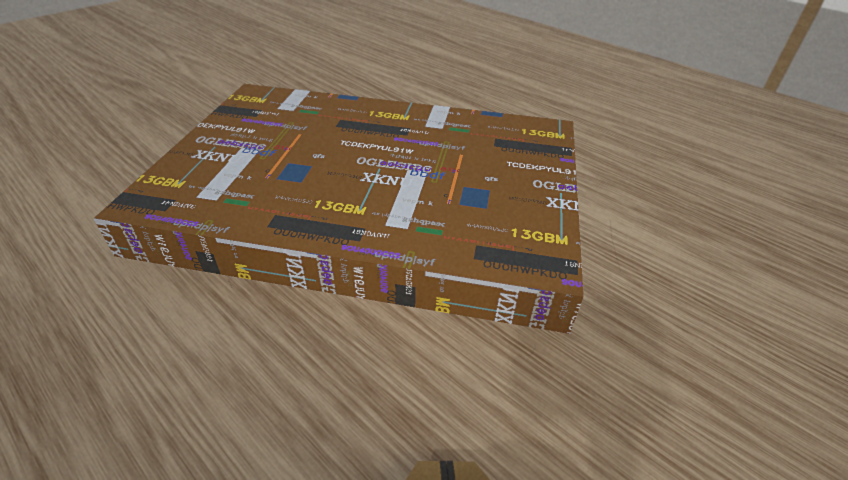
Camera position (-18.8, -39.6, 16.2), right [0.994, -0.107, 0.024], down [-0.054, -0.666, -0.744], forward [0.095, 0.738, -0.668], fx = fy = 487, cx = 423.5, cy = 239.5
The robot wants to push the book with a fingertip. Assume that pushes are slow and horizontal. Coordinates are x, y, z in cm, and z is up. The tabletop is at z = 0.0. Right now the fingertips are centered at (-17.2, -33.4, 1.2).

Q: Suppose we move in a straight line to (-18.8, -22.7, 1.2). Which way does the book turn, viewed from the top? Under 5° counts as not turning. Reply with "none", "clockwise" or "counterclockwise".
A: none

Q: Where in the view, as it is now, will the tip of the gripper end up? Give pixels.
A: (378, 239)

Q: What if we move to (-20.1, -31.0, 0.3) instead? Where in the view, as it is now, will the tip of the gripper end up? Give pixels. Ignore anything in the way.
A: (351, 418)

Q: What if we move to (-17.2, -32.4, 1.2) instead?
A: (441, 438)
